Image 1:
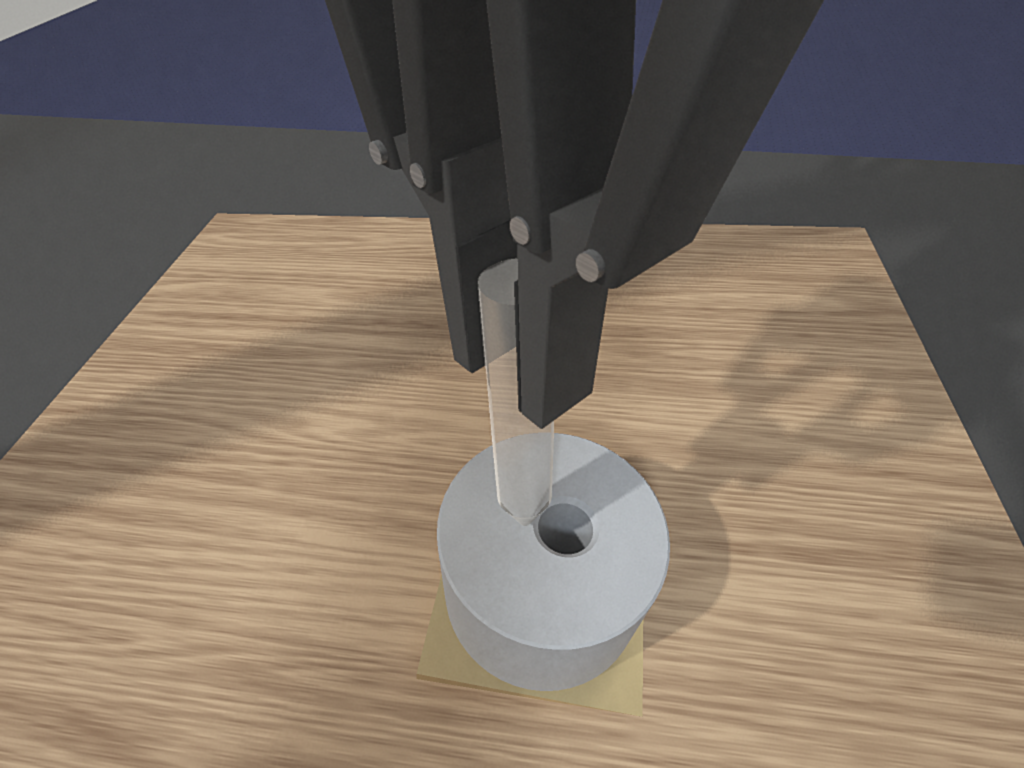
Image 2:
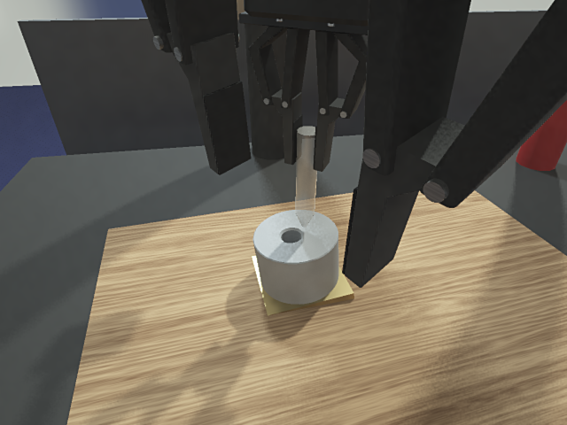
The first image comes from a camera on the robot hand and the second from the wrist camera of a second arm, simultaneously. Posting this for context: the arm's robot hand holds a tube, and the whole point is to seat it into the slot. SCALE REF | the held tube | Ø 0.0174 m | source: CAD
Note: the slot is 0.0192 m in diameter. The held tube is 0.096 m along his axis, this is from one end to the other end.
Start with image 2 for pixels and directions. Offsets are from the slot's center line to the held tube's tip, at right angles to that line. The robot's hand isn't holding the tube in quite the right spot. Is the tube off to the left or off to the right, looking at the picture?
It's off to the right.
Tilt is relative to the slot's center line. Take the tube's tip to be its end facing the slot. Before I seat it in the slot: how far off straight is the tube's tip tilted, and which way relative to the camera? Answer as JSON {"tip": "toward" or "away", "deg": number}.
{"tip": "away", "deg": 2.5}
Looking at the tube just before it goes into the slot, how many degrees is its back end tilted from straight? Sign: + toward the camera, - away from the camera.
+2.5°
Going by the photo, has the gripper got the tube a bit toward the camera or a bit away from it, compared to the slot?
A bit away from the camera, 6.0 mm.
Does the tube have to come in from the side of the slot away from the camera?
Yes
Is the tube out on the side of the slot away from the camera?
Yes
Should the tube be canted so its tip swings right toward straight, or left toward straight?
Right
